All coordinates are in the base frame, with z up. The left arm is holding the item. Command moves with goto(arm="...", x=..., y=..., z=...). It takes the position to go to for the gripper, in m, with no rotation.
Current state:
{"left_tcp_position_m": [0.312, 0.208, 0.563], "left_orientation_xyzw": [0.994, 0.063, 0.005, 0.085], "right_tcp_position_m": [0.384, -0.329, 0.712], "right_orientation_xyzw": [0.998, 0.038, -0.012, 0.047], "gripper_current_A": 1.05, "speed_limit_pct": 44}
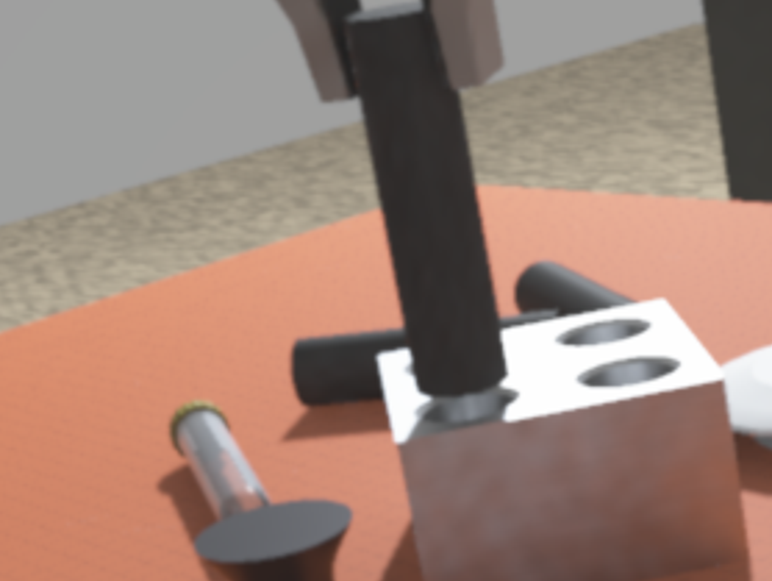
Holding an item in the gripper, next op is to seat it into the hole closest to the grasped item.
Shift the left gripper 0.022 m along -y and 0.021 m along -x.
goto(arm="left", x=0.291, y=0.186, z=0.563)
